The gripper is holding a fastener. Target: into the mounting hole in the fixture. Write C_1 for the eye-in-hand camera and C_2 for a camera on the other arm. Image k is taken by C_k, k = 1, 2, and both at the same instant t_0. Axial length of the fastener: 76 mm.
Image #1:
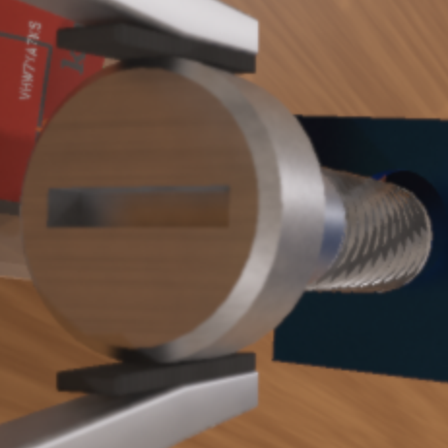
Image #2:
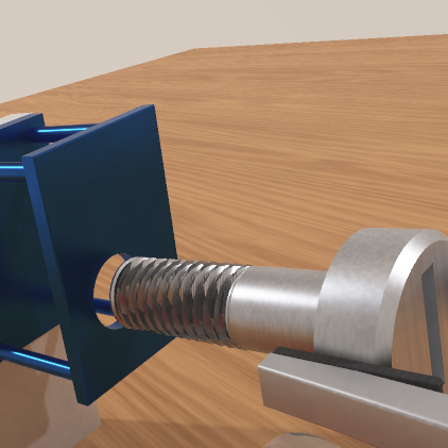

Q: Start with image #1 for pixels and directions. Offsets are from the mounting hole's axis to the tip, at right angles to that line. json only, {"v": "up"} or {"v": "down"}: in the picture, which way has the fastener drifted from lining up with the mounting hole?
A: {"v": "down"}

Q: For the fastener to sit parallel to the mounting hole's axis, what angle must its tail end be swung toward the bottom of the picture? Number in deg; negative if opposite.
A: 3

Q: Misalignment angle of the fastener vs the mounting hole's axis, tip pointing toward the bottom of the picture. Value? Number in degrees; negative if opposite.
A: 3

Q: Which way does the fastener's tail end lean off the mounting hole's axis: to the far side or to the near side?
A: near side

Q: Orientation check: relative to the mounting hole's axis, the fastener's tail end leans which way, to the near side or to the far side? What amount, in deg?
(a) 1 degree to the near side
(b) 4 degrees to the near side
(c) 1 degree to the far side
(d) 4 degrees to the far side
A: b

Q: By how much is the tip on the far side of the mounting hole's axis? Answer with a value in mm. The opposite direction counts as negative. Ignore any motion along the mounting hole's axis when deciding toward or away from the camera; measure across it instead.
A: 0.9

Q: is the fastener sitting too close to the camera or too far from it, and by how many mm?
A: too far from the camera, 0.9 mm
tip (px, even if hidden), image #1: [383, 237]
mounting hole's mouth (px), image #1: [395, 225]
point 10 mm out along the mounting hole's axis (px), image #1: [370, 225]
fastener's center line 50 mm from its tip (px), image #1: [242, 220]
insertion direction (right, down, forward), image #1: [0.41, 0.00, 0.91]
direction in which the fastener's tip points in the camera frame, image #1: [0.35, 0.05, 0.94]
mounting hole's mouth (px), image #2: [119, 291]
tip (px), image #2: [133, 292]
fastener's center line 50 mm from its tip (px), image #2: [306, 314]
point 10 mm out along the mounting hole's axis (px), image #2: [148, 296]
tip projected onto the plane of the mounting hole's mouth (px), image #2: [124, 291]
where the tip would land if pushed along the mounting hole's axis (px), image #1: [391, 237]
